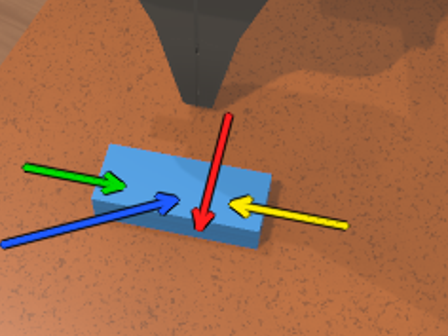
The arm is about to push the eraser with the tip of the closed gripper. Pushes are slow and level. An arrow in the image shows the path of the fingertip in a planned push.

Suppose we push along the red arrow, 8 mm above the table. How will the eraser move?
It slides, and turns clockwise by about 35° (seen from above).

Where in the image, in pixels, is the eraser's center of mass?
(182, 195)

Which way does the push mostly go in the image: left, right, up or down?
down

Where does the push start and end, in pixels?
From (228, 115) to (199, 227)
